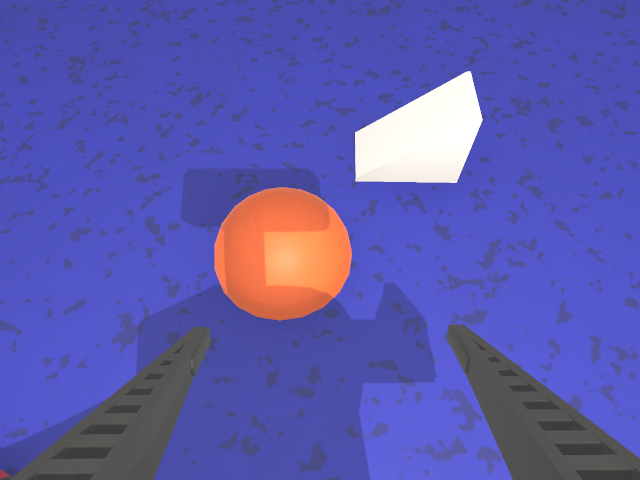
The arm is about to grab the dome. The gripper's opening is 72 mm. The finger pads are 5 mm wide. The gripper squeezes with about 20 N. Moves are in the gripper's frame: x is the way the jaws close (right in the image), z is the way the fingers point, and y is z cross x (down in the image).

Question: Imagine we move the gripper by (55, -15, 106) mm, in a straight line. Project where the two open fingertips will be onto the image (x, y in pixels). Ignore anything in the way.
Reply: (360, 203) and (495, 201)

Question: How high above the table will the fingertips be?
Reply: 7 mm

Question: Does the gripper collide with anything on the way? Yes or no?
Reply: Yes
